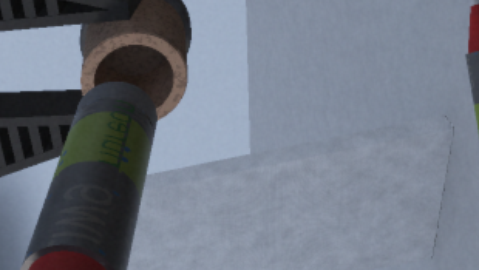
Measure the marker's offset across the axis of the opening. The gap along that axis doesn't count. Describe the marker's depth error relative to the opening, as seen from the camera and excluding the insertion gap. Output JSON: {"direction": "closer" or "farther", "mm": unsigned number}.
{"direction": "closer", "mm": 2.2}
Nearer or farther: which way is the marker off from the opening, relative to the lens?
Nearer
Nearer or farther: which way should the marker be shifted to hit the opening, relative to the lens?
Farther
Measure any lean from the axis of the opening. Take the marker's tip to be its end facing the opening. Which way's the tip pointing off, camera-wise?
Away from the camera.
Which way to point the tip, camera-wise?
Toward the camera.
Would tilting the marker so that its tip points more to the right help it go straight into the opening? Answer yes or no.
no
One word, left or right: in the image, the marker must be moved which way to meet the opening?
right
